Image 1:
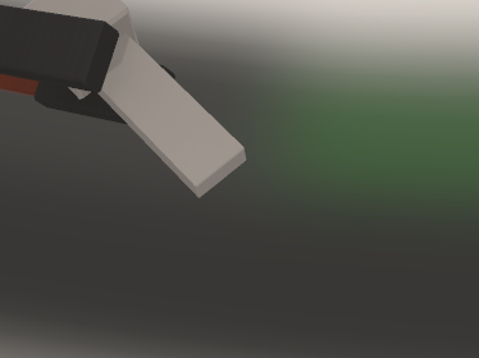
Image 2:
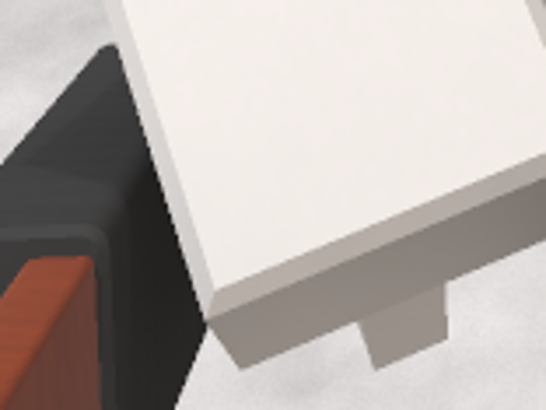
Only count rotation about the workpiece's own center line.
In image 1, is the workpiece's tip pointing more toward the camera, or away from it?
toward

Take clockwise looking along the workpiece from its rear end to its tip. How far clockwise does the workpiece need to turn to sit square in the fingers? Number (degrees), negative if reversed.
20

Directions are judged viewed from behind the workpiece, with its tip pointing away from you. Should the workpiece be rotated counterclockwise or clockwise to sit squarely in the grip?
clockwise
